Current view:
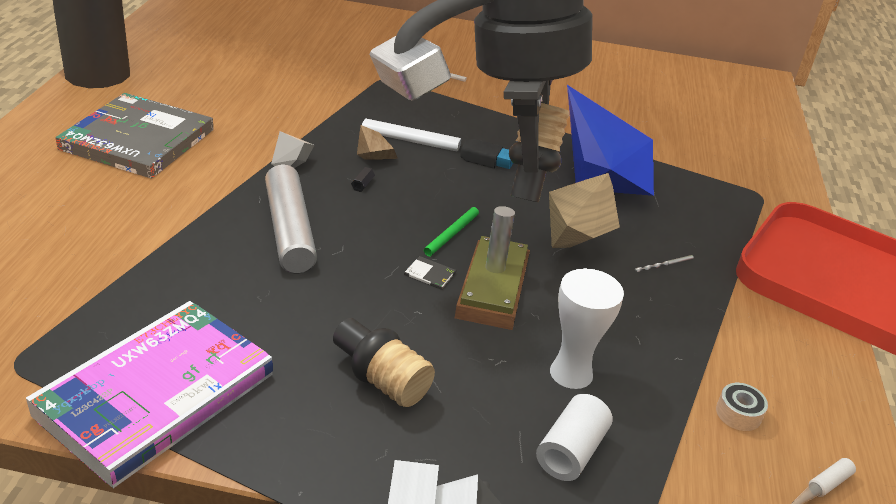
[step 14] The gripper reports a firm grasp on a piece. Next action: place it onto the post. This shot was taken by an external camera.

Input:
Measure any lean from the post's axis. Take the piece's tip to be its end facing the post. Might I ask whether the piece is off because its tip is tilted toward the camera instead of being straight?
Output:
Yes
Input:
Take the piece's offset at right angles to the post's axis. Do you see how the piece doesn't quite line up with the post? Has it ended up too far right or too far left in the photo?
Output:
It's ended up too far right.
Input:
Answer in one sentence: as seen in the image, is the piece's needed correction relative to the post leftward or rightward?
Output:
Its needed correction is leftward.
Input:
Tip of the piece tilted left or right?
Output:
Left
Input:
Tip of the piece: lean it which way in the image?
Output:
Right
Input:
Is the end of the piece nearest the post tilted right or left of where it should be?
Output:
left
